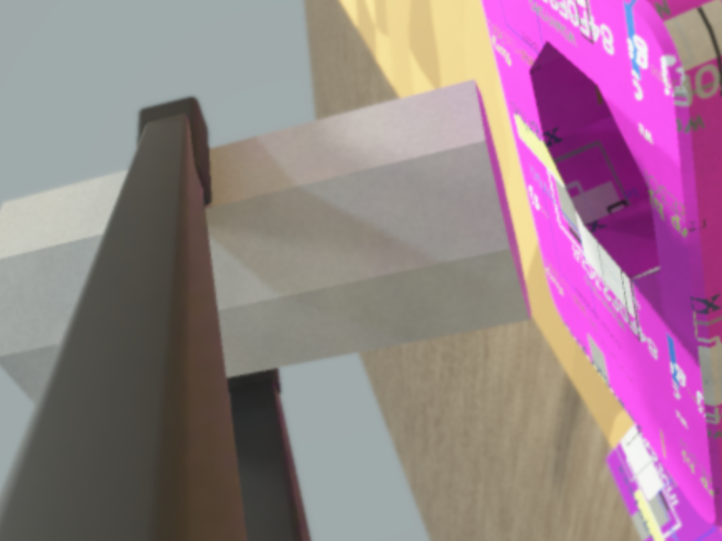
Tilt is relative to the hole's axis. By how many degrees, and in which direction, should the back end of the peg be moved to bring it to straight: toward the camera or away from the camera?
13.3°, toward the camera
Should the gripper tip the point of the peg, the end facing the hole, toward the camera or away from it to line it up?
Away from it
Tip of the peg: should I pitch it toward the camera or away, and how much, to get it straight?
Away, 13.3°
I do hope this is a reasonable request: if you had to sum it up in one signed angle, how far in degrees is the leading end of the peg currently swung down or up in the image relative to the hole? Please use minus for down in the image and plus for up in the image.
-10.7°
